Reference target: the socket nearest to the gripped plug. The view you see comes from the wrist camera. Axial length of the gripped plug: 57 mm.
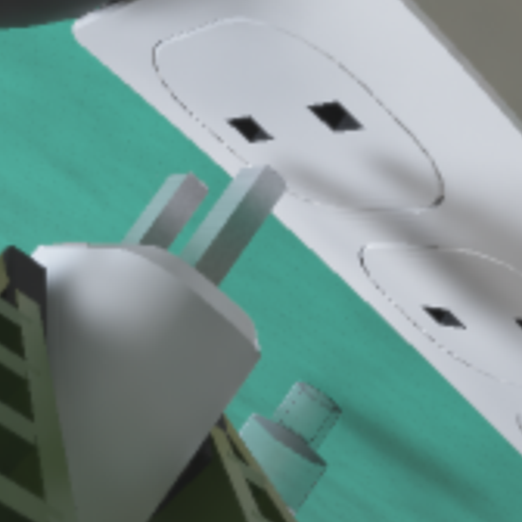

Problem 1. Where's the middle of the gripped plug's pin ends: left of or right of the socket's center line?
left
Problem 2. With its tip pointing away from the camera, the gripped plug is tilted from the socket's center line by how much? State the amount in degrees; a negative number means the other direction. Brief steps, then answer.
If it were straight, the gripped plug would be seen about 72° from end-on
It's seen about 71° from end-on
Its tail end leans 72 - 71 = 1° toward the camera, so its tip points away from the camera
Answer: 1
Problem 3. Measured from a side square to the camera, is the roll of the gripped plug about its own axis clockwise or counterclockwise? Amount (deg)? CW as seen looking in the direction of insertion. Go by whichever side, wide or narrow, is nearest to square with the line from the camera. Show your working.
Across its tip, its midline runs from (216, 167) to (237, 186)
Square to the camera, that would run from (214, 168) to (238, 186)
So it's rolled about 20° clockwise
Answer: clockwise, 20 degrees
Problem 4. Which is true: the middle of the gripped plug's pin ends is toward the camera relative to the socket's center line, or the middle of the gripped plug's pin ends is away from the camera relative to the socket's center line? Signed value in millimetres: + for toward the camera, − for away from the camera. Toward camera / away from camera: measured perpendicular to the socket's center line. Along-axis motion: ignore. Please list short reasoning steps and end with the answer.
Tip at (226, 177), socket at (289, 123)
Gap along the axis ≈ 8.4 mm
Pushed straight in, it lands at (260, 129)
Its miss has a component of 21.3 px away from the camera
Scale that way ≈ 2.77 px/mm
Offset = 21.3 / 2.77 = 7.7 mm
Answer: -7.7
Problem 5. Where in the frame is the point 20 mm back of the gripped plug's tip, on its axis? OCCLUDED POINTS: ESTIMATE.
(141, 296)
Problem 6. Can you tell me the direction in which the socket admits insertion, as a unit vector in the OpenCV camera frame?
[0.58, -0.81, 0.05]
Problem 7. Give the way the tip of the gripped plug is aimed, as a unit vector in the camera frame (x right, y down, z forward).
[0.58, -0.81, 0.06]
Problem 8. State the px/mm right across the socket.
7.8
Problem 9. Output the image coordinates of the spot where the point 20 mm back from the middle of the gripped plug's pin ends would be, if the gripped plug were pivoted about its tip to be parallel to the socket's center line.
(141, 297)
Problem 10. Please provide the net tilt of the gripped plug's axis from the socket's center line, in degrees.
0 degrees
